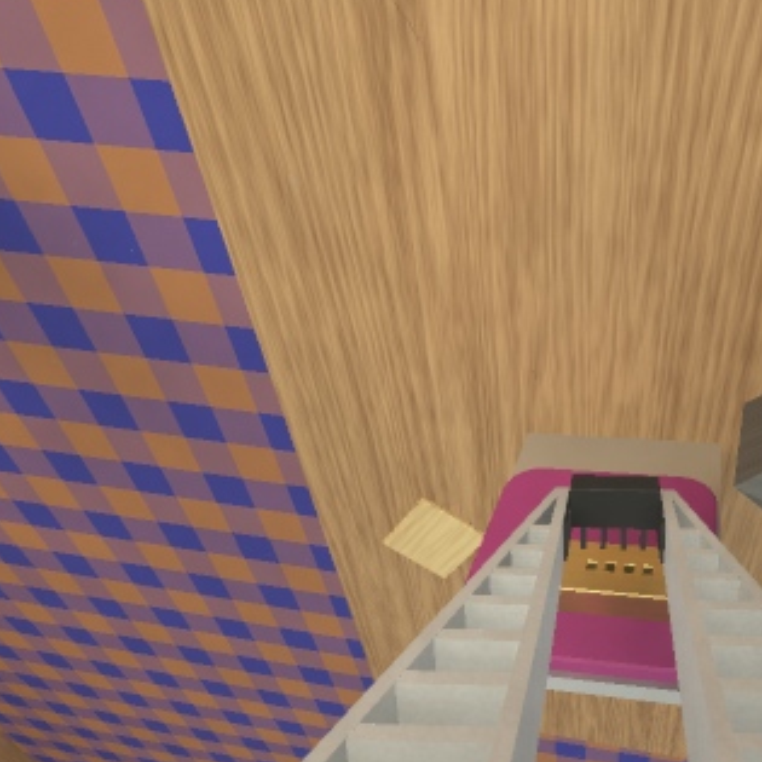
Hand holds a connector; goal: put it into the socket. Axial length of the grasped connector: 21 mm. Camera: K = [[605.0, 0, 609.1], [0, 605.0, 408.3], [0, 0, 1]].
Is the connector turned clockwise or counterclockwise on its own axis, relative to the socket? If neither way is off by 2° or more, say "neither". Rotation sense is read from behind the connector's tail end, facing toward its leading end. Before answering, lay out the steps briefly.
Across its leading end, its midline runs from [580, 546] to [645, 548]
Matched to the socket, that would run from [581, 543] to [645, 551]
So it's rolled about 8° counterclockwise
Final answer: Counterclockwise
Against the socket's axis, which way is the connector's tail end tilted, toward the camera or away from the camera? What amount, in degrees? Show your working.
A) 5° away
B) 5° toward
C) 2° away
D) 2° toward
Leading end at [613, 547]
20 mm back along its center line: [615, 485]
If it were straight, that would be at [609, 491]
The difference has a component of 5.4 px away from the camera
At about 2.91 px/mm, that's 5.4 / 2.91 = 1.9 mm
Its tail end leans asin(1.9 / 20) = 5° that way, so its leading end points toward the camera
Final answer: A
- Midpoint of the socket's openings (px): [619, 567]
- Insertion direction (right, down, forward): [0.05, 0.81, 0.59]
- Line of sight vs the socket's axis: 39°
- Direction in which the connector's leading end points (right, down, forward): [-0.02, 0.86, 0.51]
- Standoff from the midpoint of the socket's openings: 9.4 mm
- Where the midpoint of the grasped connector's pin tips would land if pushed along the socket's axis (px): [614, 570]
